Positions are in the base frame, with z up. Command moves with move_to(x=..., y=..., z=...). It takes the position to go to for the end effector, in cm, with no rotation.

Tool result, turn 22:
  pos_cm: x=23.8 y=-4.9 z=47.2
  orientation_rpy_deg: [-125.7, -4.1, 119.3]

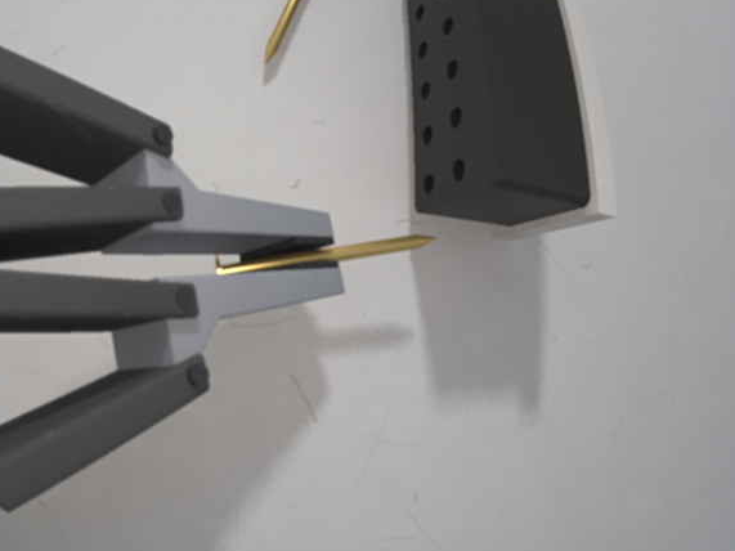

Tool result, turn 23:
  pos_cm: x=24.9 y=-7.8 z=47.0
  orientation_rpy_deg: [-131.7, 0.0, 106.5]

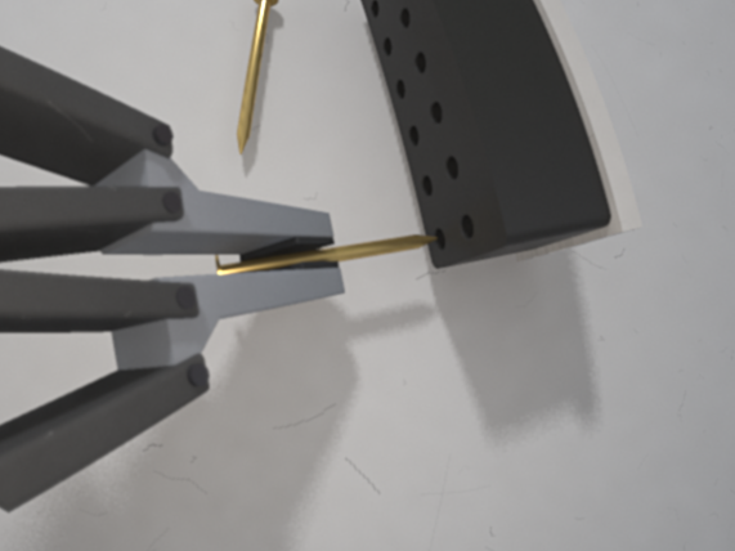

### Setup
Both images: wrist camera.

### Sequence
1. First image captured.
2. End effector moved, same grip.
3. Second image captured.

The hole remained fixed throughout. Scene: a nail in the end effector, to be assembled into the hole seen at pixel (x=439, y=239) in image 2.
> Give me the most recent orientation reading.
[-131.7, 0.0, 106.5]
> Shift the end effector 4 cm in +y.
move_to(x=24.9, y=-3.8, z=47.0)
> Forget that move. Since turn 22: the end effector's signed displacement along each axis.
x=1.1 y=-2.9 z=-0.2
